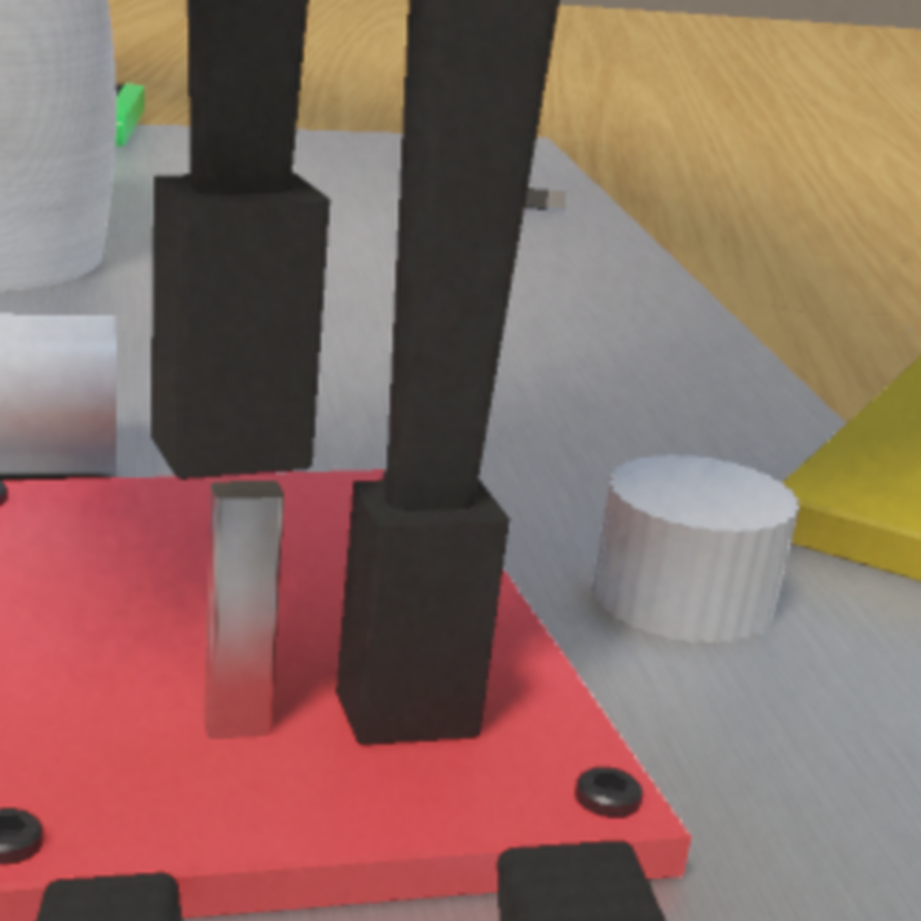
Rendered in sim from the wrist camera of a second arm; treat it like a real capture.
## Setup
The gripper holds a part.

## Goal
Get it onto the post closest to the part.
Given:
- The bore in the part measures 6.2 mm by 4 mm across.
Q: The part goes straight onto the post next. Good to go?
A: Not yet. Twist the part 6.5° clockwise, as seen from its top. Shift the part 1.6 mm right and 0.6 mm towards the camera. Then push it straight on.

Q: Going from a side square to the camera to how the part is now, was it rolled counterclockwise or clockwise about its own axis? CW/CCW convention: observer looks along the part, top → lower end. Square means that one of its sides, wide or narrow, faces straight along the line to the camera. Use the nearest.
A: Counterclockwise

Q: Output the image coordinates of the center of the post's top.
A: (247, 489)

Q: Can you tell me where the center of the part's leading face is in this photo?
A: (230, 453)

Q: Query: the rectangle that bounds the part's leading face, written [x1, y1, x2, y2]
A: [148, 427, 315, 482]

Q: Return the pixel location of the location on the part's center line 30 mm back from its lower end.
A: (244, 82)

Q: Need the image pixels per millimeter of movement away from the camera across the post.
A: 4.8

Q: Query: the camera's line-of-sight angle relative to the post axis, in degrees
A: 65.9°

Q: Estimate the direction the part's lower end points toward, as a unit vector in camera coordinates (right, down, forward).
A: [-0.04, 0.88, 0.48]

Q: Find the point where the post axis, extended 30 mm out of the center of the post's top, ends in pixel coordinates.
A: (264, 125)

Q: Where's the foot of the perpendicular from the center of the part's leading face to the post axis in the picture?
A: (249, 457)

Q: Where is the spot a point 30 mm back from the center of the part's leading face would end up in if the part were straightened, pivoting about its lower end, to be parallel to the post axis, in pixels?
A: (244, 82)

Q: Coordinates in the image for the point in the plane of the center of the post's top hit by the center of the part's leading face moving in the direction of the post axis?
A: (228, 486)
